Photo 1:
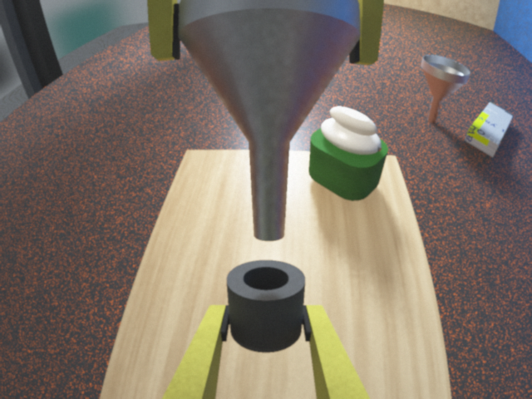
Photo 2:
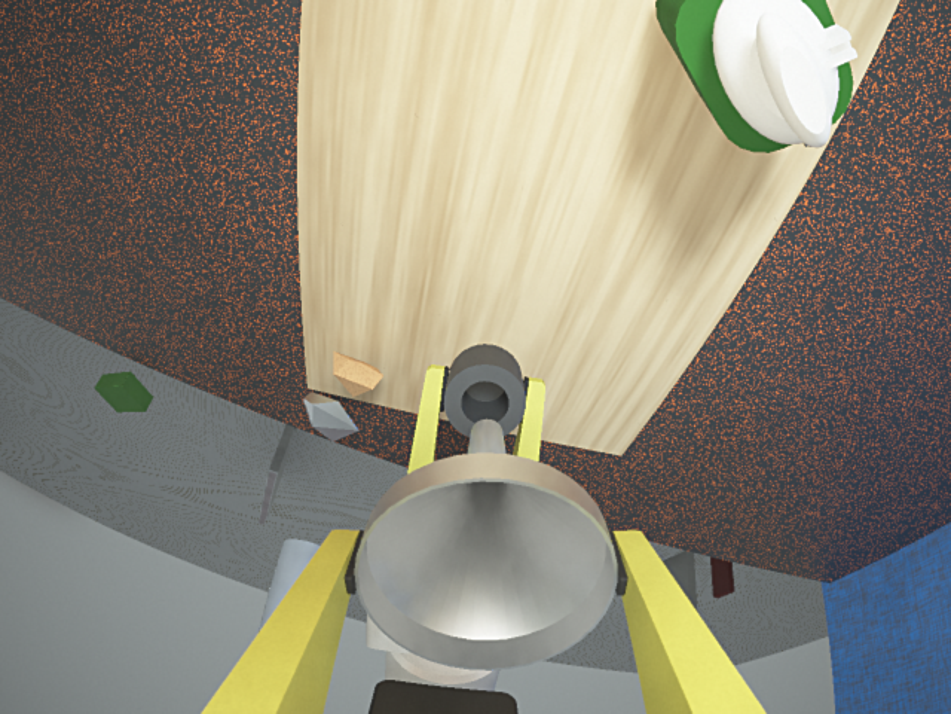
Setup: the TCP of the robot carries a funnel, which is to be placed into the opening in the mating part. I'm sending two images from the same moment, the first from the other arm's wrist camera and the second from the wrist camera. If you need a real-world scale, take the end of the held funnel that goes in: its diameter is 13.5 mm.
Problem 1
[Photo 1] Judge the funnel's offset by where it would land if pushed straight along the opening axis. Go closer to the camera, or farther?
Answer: Farther.
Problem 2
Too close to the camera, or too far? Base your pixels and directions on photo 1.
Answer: Too close.
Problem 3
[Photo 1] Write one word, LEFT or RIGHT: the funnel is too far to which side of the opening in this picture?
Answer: RIGHT
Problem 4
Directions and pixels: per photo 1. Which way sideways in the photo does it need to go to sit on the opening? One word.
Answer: left
